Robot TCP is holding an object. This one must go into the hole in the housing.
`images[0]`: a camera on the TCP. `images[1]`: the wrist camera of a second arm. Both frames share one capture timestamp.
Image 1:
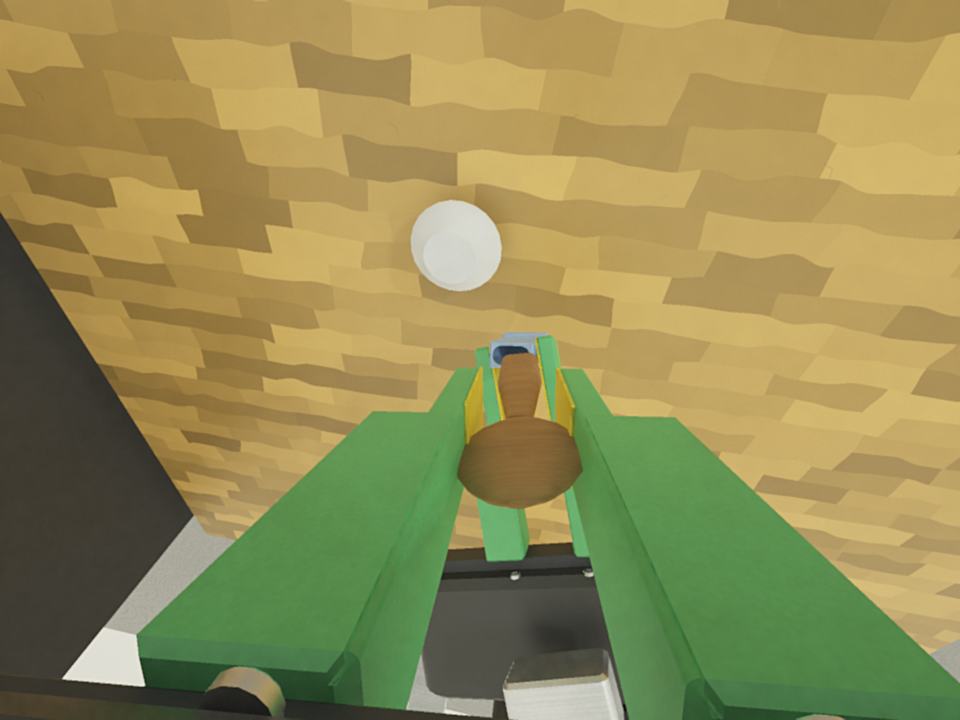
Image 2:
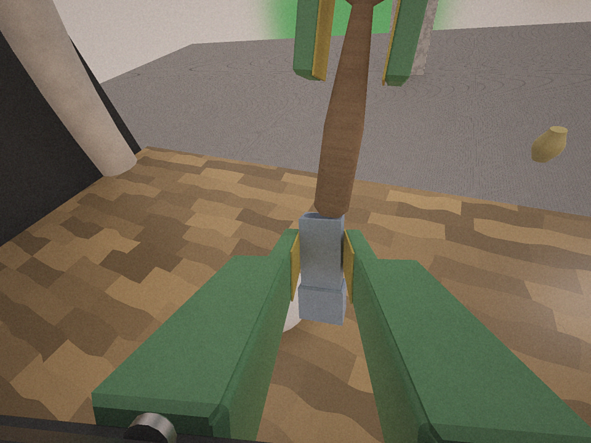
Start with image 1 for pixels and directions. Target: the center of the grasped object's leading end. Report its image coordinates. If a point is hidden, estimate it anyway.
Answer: (519, 360)

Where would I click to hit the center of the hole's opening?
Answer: (510, 355)

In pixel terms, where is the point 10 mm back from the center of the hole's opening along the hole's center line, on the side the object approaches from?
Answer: (506, 358)

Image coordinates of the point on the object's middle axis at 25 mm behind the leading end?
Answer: (519, 373)

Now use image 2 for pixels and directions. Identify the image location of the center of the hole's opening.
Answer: (321, 215)

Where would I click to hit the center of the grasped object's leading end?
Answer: (329, 215)

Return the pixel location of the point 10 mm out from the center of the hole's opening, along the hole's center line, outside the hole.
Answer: (321, 195)

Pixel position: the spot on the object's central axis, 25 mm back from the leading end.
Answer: (338, 161)

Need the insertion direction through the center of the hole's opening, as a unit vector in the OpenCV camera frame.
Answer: [0.04, 0.95, 0.30]

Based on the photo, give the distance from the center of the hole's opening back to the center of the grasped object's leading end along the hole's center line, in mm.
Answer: 1.0 mm

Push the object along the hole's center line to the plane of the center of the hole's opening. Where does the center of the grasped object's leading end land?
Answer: (329, 217)

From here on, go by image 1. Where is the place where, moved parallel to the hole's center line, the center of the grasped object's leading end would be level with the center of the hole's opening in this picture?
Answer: (519, 360)

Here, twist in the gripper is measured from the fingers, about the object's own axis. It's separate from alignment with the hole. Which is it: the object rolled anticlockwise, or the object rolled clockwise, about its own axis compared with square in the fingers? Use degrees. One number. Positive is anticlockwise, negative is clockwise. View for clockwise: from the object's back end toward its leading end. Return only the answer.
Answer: 6

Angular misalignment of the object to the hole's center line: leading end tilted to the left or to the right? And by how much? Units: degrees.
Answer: Left, 9°

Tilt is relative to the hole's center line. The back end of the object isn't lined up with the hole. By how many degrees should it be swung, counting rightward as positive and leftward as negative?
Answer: -9°

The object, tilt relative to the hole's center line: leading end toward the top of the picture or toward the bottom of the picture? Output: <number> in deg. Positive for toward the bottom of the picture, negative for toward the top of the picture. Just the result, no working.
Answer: -4

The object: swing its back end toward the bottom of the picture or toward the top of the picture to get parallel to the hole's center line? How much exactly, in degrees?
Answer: Up, 4°

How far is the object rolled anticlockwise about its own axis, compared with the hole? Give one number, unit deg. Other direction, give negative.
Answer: 6

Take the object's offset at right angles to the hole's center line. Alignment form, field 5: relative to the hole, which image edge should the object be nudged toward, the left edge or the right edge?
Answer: Left edge

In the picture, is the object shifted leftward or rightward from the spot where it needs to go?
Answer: It's shifted rightward.

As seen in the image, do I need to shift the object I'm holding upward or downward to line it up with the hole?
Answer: upward

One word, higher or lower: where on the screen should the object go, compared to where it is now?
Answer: higher
